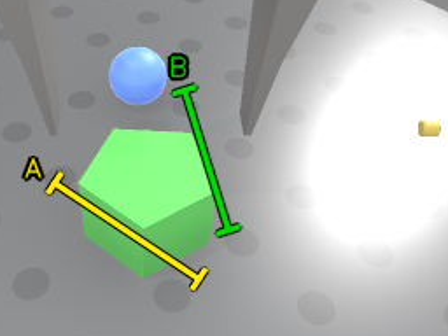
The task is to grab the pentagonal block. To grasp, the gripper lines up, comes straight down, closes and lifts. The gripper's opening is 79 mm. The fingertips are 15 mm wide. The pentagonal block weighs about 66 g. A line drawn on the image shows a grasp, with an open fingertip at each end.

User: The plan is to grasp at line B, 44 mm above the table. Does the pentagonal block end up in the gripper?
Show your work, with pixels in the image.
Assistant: Open fingertips: (184, 90) and (228, 230)
Way in: clear.
Between the pads: nothing. They close 8 mm short of it.
Answer: No.
